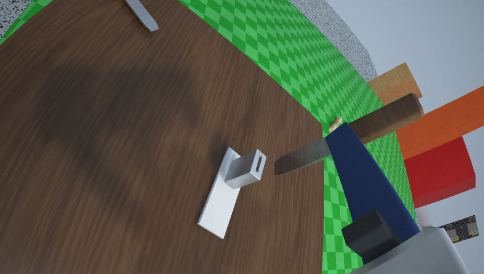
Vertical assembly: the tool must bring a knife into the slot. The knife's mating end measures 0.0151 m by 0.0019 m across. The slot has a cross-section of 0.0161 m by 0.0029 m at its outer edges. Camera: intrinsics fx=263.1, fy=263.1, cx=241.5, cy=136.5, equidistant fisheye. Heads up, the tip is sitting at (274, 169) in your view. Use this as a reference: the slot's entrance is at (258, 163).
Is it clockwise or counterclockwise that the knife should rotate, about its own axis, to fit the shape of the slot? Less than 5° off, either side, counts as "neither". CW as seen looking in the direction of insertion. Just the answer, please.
clockwise
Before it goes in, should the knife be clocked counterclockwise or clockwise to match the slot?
clockwise
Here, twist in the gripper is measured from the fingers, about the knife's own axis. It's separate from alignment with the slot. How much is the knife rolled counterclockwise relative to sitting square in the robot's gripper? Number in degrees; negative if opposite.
13
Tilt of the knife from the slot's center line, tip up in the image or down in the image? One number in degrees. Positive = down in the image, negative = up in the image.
0
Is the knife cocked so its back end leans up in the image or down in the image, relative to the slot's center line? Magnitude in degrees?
0°
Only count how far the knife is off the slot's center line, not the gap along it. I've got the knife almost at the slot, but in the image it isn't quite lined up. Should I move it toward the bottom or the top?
top
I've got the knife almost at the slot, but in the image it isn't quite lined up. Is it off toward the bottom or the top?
bottom
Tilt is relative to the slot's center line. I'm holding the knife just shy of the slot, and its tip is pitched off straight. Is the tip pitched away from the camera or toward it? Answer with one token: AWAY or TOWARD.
TOWARD
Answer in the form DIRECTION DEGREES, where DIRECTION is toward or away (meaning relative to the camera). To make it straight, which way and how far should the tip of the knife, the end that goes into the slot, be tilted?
away 5
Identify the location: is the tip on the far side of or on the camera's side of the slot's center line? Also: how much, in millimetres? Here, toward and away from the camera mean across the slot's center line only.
10.8 mm to the camera's side
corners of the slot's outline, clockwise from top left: (259, 155), (262, 157), (257, 172), (255, 170)
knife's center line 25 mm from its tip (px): (303, 157)
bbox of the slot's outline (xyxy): [255, 155, 262, 172]
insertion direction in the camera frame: [-0.67, 0.37, 0.64]
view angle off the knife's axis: 59°
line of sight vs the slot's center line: 51°
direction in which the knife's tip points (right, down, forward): [-0.72, 0.39, 0.57]
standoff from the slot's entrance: 20.9 mm
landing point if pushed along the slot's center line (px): (254, 176)
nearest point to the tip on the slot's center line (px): (278, 155)
